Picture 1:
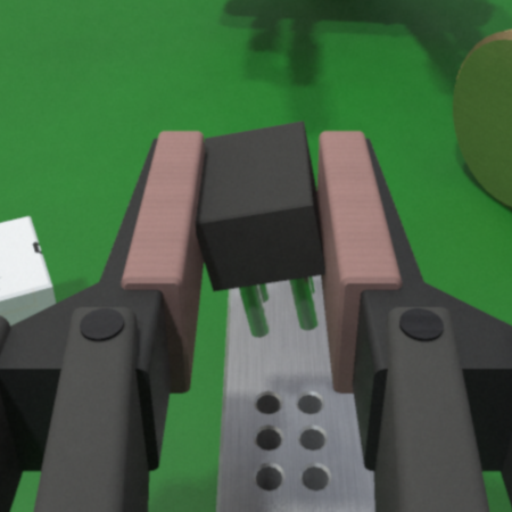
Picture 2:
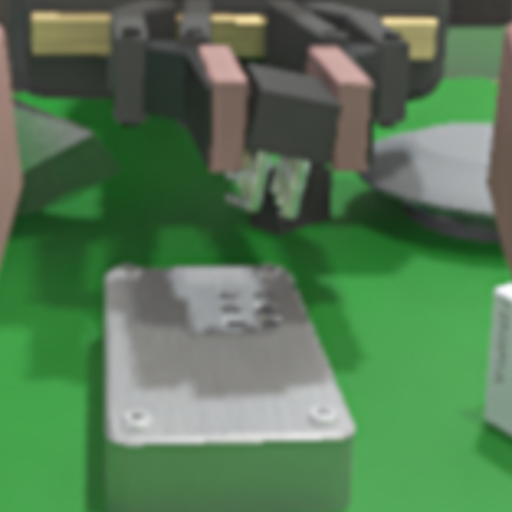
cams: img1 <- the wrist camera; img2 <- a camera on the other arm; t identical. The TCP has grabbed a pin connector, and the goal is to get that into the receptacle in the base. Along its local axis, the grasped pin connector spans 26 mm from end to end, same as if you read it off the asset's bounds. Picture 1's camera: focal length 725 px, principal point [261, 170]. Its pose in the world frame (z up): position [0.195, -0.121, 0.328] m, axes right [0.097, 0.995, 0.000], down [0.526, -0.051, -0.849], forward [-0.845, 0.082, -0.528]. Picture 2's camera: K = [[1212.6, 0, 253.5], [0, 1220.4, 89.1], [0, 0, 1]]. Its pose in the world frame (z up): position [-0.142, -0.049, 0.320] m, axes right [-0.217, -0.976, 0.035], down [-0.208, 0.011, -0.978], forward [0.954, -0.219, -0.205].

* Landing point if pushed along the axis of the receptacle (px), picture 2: [260, 321]
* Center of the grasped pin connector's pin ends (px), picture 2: [264, 199]
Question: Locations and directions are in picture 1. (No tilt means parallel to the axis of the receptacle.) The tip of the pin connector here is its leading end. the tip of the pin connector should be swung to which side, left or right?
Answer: left
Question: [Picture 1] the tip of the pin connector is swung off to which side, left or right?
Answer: right
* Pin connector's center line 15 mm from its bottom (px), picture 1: [266, 224]
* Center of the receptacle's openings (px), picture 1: [290, 437]
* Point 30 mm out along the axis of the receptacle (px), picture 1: [294, 315]
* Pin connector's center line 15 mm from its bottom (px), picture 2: [281, 132]
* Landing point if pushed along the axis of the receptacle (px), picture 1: [281, 403]
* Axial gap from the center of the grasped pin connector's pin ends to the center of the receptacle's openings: 27.6 mm
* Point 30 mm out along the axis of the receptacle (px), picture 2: [253, 178]
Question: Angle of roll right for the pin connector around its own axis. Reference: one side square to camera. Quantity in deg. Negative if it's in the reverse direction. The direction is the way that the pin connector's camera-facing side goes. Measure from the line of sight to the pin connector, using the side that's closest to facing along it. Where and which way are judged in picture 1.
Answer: -7
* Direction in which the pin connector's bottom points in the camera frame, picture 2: [-0.23, 0.96, 0.19]
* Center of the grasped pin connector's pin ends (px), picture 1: [283, 294]
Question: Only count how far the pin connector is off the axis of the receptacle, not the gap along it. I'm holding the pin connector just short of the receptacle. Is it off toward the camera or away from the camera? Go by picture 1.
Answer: It's off away from the camera.
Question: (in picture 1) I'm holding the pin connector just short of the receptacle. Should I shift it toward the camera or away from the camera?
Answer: I should shift it toward the camera.
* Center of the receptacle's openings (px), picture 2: [249, 307]
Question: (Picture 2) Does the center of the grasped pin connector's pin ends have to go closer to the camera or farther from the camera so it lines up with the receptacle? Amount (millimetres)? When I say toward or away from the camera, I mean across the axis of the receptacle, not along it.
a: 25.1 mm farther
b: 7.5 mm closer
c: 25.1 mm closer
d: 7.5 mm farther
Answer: d
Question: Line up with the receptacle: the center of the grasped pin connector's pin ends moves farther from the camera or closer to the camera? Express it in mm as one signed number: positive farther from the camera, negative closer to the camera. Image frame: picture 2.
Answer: +7.5
